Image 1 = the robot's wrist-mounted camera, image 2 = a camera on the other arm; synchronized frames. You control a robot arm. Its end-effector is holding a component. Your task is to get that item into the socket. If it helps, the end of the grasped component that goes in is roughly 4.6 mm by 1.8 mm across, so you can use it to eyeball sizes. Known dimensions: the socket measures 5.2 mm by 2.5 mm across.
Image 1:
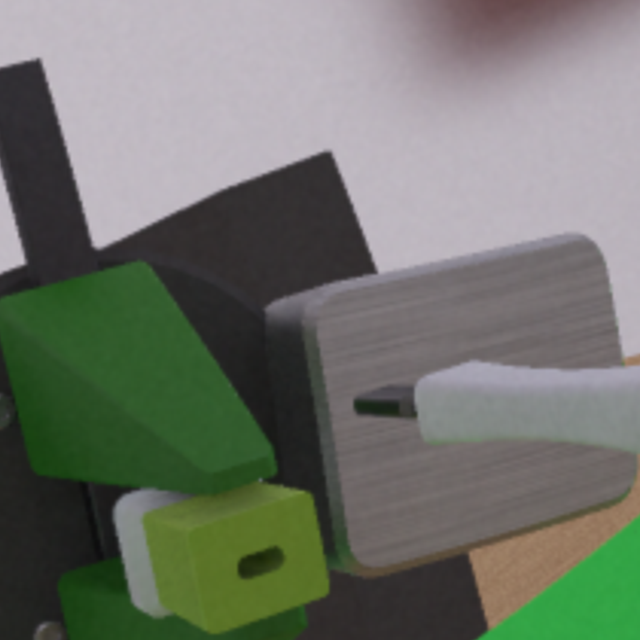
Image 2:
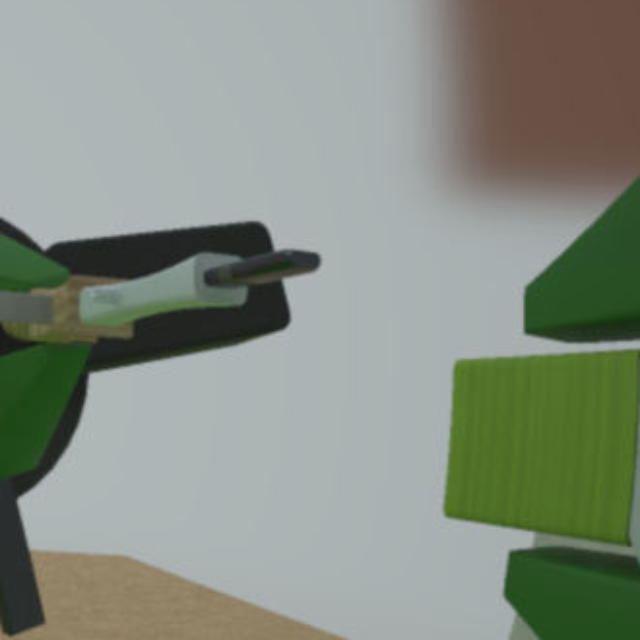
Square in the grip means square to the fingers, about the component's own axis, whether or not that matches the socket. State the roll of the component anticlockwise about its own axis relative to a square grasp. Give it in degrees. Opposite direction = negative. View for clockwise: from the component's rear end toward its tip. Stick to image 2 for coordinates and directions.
+18

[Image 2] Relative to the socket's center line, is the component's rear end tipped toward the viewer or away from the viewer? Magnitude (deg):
1 deg away

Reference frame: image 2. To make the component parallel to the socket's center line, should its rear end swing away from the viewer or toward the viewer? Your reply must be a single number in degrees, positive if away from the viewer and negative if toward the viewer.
-1
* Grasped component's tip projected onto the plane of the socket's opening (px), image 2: (452, 224)
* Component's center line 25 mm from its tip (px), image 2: (175, 289)
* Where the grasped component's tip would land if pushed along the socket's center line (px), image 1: (289, 398)

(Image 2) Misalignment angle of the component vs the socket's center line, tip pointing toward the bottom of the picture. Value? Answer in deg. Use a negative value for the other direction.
0
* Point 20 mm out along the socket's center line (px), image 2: (340, 432)

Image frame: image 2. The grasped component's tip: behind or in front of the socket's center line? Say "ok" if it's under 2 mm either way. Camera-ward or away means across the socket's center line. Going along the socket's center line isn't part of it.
In front
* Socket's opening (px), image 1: (261, 563)
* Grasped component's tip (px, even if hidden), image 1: (370, 400)
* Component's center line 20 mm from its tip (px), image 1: (488, 403)
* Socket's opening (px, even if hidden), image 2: (501, 441)
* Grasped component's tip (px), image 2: (306, 259)
